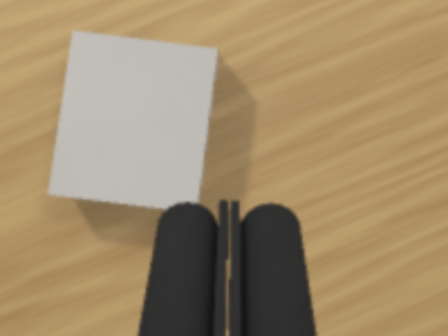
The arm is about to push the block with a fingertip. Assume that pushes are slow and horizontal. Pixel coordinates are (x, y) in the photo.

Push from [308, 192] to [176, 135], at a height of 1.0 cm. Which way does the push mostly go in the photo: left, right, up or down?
left

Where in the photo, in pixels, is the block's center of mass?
[138, 119]

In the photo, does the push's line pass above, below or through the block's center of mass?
Through it

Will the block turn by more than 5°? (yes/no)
no
